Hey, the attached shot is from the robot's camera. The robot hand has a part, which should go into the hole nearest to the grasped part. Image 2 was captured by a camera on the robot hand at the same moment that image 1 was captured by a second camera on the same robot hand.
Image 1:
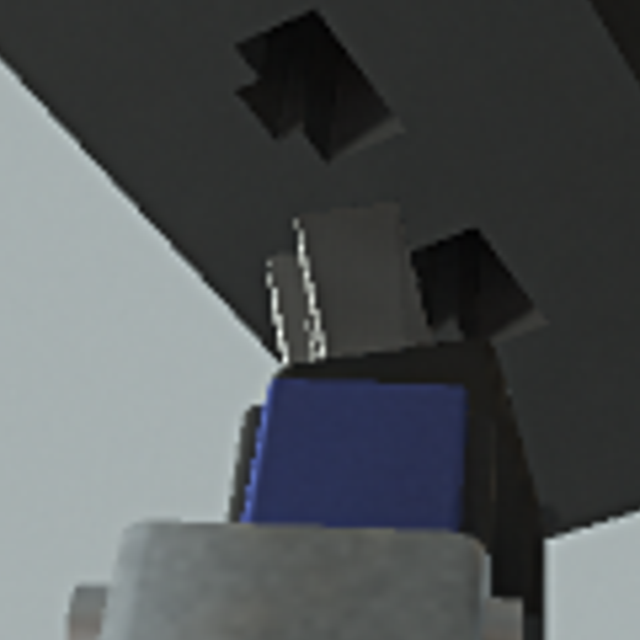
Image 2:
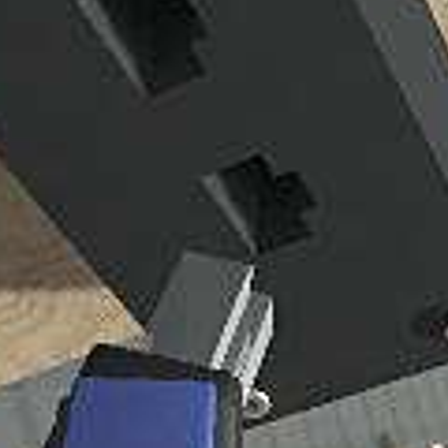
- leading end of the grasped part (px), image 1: [350, 270]
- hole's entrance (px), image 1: [321, 88]
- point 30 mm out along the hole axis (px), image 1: [276, 400]
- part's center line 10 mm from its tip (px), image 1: [374, 376]
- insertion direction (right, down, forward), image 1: [0.02, -0.82, 0.57]
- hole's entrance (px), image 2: [258, 207]
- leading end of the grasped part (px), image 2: [218, 301]
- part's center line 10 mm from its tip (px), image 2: [187, 374]
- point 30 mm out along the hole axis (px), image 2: [247, 424]
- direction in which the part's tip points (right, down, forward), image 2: [0.26, -0.79, 0.55]
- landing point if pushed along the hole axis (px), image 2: [226, 190]
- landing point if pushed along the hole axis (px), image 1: [369, 112]

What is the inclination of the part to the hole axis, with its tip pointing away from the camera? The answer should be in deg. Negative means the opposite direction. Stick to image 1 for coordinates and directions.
2.8

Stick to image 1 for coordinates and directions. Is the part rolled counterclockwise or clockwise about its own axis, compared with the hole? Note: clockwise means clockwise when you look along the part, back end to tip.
clockwise

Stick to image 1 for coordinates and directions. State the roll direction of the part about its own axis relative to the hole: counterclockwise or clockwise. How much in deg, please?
clockwise, 29.5 degrees

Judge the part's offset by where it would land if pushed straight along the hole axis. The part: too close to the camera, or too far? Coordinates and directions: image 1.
Too far

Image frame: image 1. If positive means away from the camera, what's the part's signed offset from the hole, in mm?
+1 mm

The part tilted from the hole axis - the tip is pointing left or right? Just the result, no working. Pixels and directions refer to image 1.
left

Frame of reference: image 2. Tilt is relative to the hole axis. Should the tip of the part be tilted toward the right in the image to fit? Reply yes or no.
no

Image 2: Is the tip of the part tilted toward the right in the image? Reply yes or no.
yes
